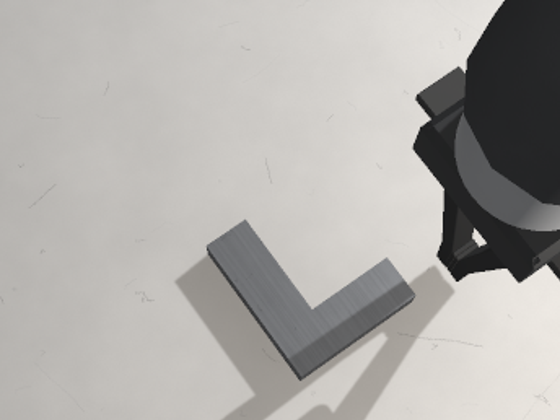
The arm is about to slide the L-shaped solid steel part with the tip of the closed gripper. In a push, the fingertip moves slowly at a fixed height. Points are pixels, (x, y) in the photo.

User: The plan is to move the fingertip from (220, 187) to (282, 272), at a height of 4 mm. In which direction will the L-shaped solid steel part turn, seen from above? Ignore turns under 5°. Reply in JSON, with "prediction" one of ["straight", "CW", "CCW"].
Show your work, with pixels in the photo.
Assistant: In the photo, it goes mostly down.
The center of mass is at (305, 302).
The push's line passes through the center of mass.
Pushing down, through the center of mass, slides it with almost no turn.
Answer: {"prediction": "straight"}
